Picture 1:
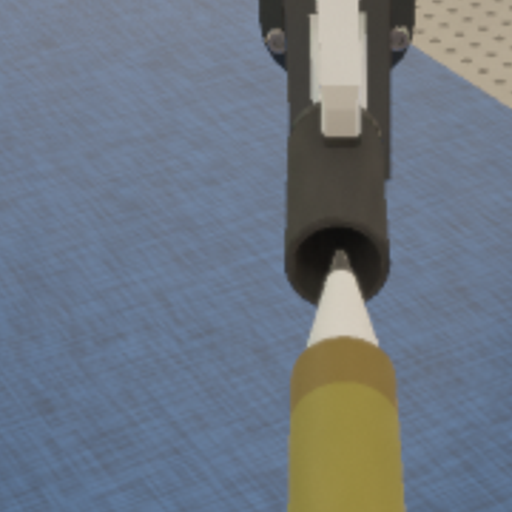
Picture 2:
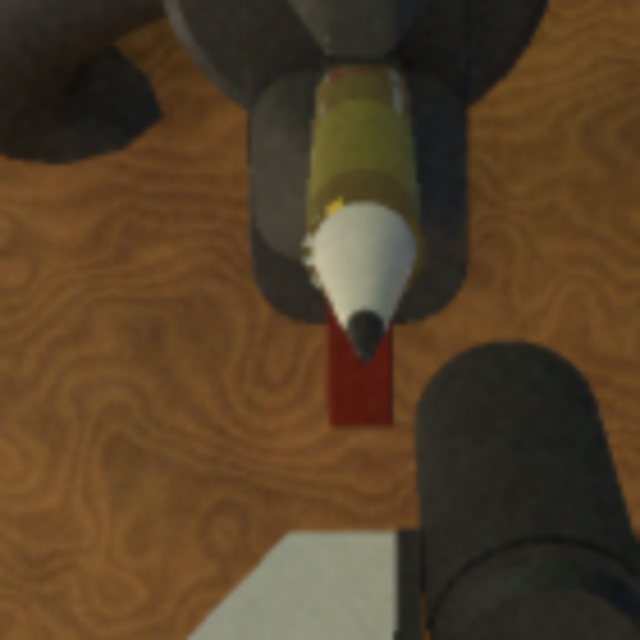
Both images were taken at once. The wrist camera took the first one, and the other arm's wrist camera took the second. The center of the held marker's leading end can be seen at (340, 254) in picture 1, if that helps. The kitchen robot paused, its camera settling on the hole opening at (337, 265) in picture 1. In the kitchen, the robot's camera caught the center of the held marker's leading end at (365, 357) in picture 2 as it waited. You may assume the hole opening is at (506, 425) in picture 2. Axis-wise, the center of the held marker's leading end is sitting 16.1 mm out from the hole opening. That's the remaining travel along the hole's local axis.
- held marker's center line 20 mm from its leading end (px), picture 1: (342, 339)
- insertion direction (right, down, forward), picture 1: [-0.03, -0.64, 0.77]
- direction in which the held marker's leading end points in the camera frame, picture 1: [-0.03, -0.64, 0.77]
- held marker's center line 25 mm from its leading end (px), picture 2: (364, 263)
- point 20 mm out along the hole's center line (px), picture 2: (490, 334)
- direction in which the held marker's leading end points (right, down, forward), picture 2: [0.03, 0.31, -0.95]
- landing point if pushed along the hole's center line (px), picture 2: (366, 432)
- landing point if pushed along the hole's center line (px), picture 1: (339, 193)

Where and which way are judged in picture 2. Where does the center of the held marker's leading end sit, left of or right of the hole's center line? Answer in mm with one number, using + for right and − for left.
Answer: -11.1

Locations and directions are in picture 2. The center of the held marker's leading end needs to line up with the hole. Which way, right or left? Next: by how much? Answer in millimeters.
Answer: 11.1 mm right

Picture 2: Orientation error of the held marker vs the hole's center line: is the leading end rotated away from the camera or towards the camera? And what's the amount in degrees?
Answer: 0.0 deg

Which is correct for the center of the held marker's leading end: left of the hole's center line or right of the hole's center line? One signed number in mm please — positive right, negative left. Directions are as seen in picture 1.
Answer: 0.4
